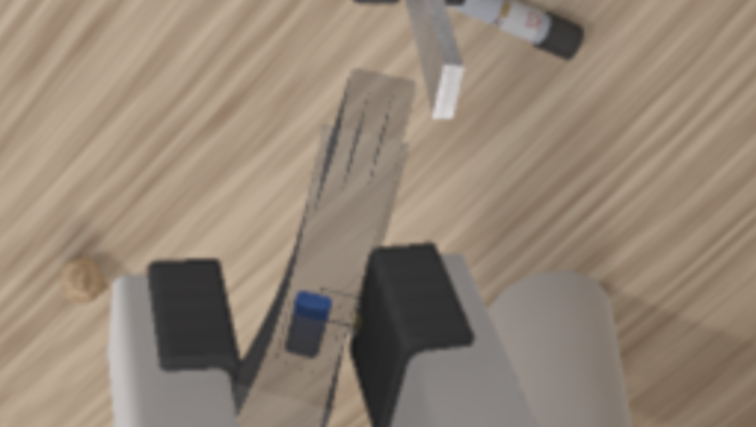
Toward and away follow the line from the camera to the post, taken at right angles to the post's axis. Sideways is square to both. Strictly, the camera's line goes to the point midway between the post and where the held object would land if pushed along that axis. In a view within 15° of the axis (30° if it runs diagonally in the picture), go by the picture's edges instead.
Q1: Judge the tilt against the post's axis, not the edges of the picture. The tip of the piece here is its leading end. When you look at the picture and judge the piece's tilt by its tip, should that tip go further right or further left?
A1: The tip should go further left.

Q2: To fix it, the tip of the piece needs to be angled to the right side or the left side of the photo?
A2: It needs to be angled to the left side.

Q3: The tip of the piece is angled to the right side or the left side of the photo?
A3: It is angled to the right side.

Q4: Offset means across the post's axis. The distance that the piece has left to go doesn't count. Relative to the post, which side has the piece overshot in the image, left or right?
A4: Left

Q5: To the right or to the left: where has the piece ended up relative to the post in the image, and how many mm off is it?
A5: To the left, 9.1 mm

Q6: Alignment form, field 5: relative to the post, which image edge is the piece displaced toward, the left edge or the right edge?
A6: Left edge

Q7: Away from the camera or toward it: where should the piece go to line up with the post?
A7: Away from it

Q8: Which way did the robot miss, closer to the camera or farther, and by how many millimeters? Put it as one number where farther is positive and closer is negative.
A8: -3.6 mm

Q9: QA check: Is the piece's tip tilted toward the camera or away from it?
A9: The tip is tilted 3.4° toward the camera.

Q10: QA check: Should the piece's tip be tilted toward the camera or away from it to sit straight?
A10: The tip should be tilted 3.4° away from the camera.

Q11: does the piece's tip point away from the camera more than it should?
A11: no

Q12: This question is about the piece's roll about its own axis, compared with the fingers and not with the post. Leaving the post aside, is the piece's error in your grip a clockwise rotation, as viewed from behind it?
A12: No

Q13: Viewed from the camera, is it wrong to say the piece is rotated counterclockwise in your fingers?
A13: No
